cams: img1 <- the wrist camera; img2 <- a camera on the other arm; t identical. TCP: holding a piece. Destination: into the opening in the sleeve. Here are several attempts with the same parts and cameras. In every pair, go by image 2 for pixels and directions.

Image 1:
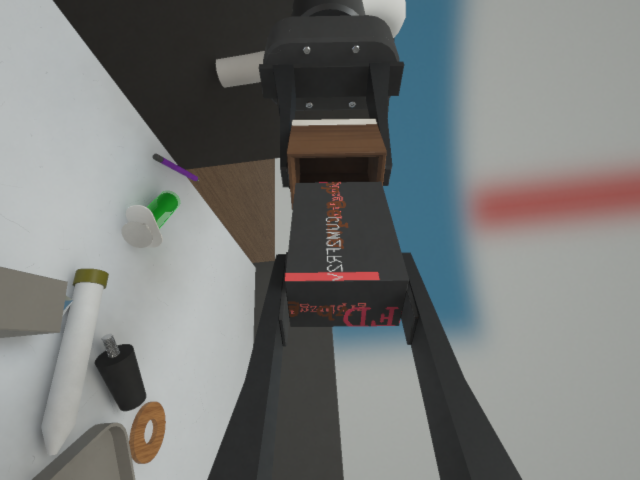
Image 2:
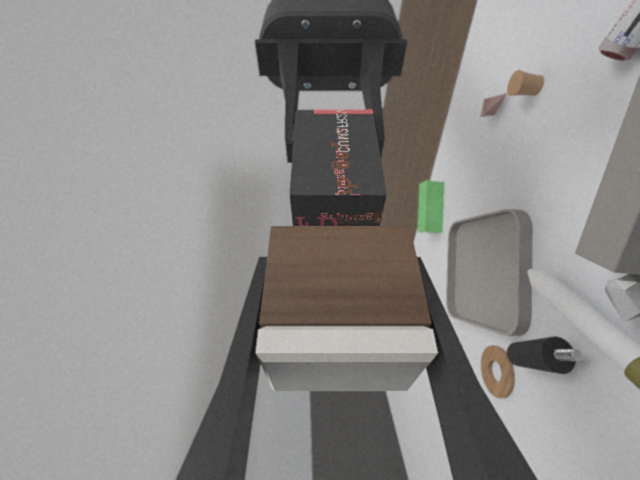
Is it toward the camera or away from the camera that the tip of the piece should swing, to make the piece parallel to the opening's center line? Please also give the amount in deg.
0°
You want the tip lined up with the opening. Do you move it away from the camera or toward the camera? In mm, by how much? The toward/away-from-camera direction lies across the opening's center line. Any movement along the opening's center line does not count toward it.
0.0 mm
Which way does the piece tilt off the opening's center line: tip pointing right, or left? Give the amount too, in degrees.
0°
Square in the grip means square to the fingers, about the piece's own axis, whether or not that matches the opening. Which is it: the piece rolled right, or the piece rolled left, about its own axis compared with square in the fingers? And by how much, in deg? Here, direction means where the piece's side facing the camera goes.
0°

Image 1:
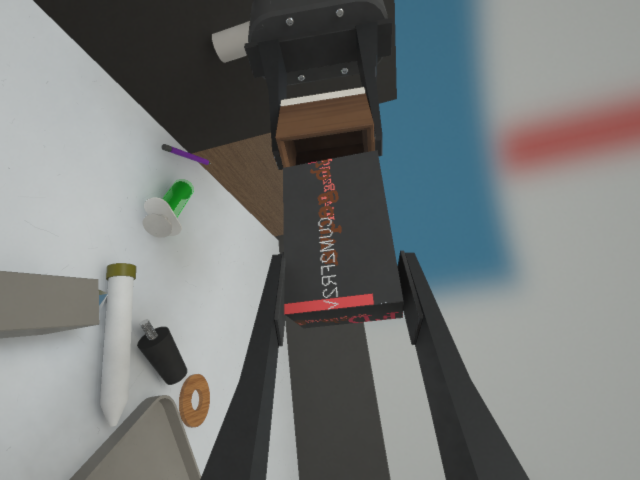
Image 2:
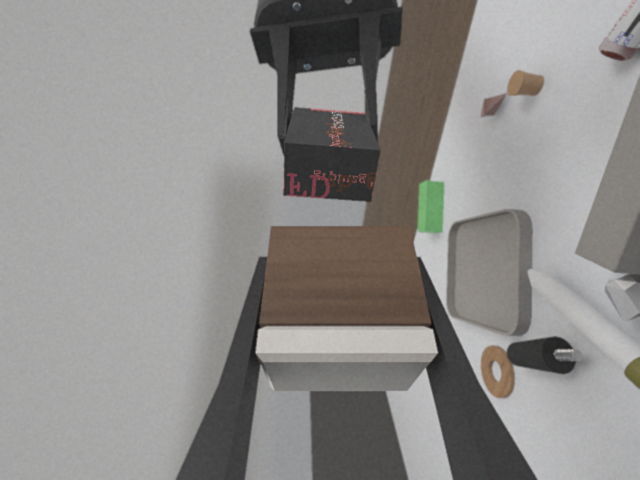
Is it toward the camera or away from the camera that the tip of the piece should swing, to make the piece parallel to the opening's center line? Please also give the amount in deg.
18° away
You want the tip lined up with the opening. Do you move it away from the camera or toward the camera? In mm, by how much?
12.5 mm away
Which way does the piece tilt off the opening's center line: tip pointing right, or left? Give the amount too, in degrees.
1° right
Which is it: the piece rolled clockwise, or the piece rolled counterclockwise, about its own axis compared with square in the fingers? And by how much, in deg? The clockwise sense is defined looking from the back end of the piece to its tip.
11° counterclockwise
